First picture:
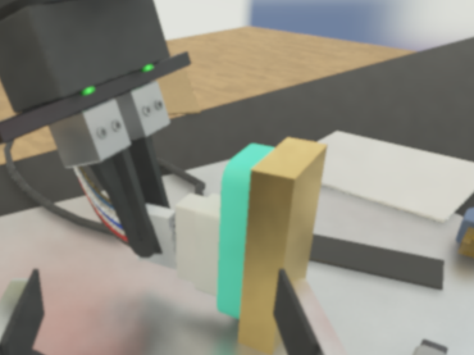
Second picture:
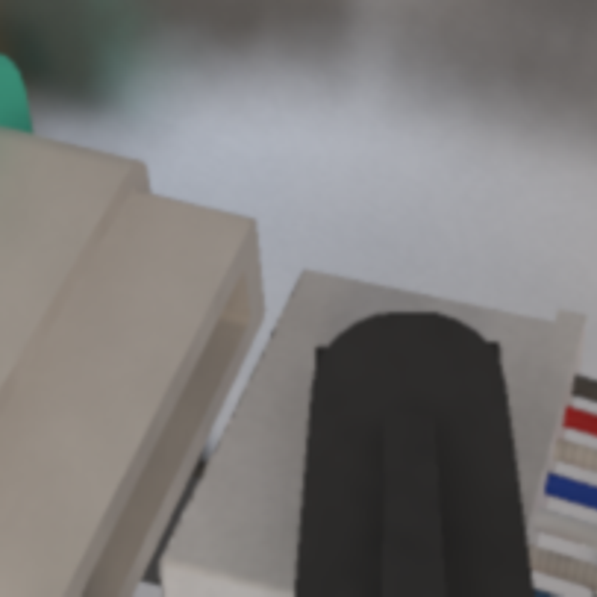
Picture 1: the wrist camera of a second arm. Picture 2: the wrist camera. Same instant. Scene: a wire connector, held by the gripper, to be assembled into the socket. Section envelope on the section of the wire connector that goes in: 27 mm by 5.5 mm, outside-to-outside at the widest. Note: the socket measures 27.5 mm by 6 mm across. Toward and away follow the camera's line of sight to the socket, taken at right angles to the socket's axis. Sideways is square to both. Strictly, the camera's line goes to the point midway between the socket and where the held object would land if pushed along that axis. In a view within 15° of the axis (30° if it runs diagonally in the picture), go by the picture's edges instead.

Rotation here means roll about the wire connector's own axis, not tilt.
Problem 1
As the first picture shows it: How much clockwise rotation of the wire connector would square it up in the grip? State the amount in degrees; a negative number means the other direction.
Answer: 9
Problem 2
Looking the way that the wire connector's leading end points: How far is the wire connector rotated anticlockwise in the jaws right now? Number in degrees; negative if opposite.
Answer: -9
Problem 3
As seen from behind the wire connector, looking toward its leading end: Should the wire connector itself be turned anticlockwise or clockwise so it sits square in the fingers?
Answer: anticlockwise
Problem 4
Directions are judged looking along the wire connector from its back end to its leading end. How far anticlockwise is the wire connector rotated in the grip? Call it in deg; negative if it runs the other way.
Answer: -9
